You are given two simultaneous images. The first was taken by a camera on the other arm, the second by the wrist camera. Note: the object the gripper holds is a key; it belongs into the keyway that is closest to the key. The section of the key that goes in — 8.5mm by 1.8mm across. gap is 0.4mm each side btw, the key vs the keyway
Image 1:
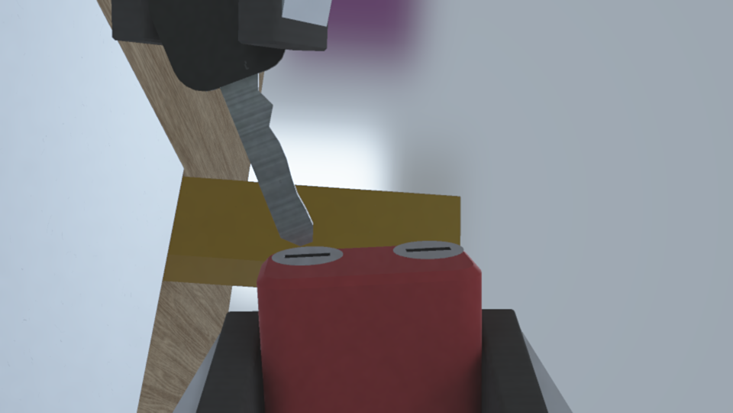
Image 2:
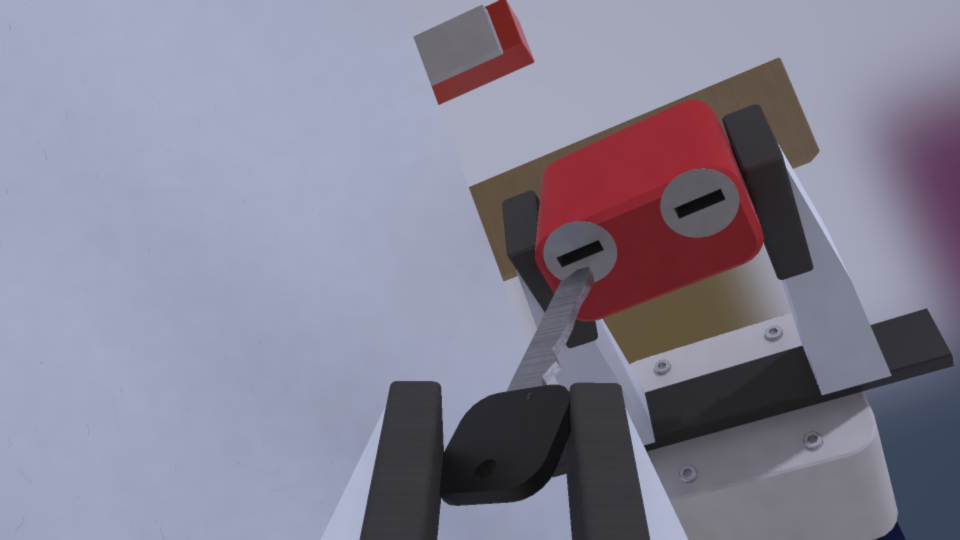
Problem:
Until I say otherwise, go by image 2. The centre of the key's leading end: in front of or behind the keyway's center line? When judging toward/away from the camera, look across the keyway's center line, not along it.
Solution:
Behind

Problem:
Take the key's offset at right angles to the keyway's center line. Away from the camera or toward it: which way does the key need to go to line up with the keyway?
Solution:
toward
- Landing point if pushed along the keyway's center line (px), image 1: (307, 258)
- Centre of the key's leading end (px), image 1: (306, 242)

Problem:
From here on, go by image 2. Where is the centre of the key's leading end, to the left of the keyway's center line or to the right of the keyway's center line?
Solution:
Right

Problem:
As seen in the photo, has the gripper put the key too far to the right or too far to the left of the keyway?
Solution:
It has put it too far to the right.

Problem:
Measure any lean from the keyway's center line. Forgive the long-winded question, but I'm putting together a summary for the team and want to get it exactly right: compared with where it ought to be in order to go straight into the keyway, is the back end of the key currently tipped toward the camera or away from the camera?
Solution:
Away

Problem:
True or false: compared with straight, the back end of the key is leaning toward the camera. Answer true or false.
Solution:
false

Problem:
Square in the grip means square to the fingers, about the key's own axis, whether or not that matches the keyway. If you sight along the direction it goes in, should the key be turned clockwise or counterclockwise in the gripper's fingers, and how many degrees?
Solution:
Clockwise, 32 degrees
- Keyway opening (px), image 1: (307, 255)
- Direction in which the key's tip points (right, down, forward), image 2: [0.37, -0.61, 0.70]
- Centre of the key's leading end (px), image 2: (585, 271)
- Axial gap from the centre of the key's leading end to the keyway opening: 3.2 mm
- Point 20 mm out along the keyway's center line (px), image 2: (579, 310)
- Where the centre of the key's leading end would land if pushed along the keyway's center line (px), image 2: (585, 263)
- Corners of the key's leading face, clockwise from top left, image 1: (300, 244), (312, 239), (312, 241), (300, 246)
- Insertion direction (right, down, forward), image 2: [0.10, -0.52, 0.85]
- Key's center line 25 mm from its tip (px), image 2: (544, 358)

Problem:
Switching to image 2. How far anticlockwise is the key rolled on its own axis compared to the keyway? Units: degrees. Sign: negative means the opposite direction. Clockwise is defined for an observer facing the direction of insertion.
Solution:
2
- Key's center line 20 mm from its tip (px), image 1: (268, 148)
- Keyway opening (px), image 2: (580, 253)
